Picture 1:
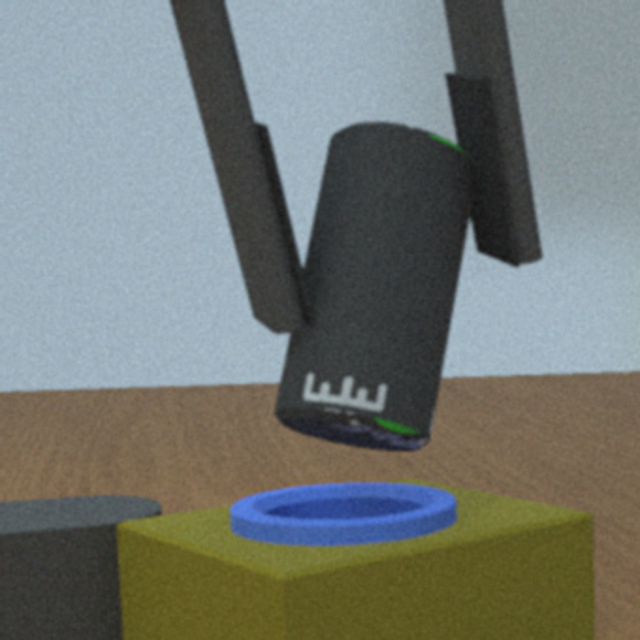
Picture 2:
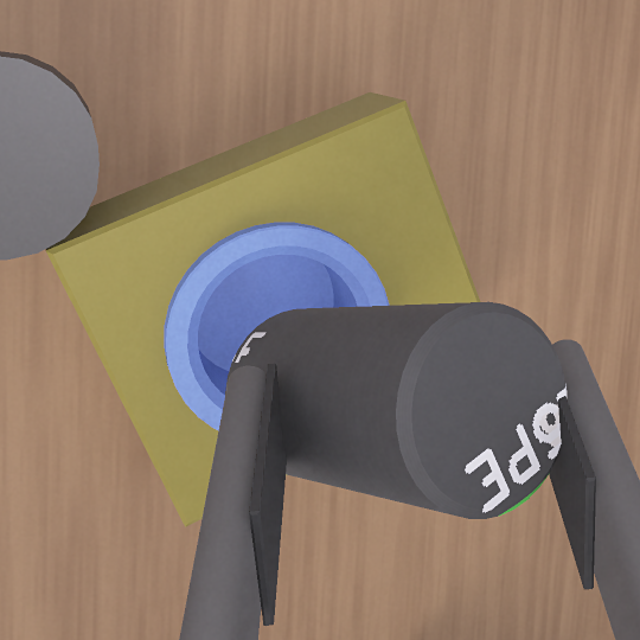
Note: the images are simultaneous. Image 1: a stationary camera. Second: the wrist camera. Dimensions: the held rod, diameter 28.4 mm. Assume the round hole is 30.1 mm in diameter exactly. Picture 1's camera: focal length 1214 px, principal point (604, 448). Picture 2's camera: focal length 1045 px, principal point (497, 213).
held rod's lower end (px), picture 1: (351, 435)
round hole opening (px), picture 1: (345, 501)
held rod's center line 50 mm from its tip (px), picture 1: (400, 179)
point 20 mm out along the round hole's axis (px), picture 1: (342, 395)
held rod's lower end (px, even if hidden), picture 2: (299, 390)
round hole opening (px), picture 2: (283, 336)
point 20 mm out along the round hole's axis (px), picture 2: (306, 369)
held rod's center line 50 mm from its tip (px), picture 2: (468, 407)
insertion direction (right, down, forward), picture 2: [-0.38, -0.17, 0.91]
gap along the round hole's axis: 13.2 mm
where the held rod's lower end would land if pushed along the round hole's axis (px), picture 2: (285, 367)
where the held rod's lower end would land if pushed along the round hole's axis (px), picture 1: (353, 506)
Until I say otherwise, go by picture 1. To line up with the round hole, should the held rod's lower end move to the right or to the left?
left
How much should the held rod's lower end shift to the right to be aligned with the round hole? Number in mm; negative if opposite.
-1.4
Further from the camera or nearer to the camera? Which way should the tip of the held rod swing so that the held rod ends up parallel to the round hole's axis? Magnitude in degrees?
further, 17 degrees
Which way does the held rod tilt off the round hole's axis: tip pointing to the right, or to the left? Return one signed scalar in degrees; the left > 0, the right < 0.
12
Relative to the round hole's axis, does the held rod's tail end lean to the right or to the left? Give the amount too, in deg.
right, 12 degrees
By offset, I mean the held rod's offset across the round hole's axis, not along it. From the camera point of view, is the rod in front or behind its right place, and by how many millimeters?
In front, 5.8 mm
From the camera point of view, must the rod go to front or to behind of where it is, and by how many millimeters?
To behind, 5.8 mm
